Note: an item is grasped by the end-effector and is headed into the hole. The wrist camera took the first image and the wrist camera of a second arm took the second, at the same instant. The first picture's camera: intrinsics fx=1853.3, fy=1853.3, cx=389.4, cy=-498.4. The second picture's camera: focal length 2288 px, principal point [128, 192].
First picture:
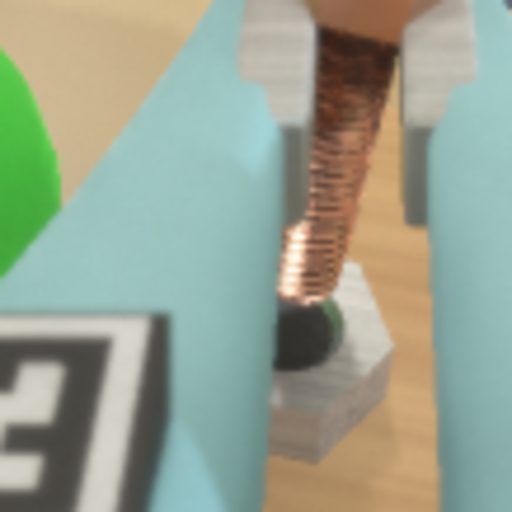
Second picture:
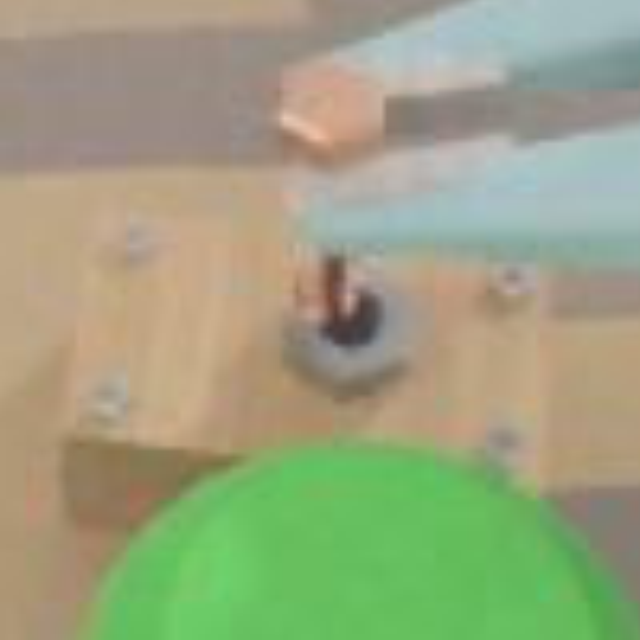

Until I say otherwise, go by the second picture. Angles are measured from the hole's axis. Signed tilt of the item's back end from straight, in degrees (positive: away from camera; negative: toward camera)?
+5°

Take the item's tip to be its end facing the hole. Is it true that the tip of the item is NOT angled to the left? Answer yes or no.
yes

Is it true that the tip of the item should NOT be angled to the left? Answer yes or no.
no

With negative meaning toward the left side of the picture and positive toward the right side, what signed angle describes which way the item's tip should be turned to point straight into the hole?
-3°

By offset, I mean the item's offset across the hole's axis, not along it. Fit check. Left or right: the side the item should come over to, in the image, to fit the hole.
Right

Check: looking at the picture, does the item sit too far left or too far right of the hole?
Too far left

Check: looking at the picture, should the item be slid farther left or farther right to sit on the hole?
Farther right
